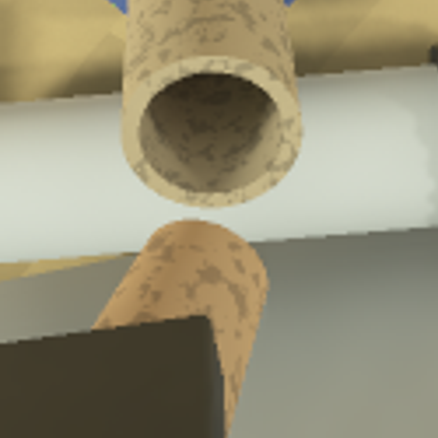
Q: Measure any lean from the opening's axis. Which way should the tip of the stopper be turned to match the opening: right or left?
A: Left

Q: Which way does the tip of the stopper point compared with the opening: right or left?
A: Right

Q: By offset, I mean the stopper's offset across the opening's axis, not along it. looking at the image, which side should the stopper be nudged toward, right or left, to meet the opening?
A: right

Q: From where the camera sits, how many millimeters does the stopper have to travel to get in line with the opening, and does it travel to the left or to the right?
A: 1 mm, to the right
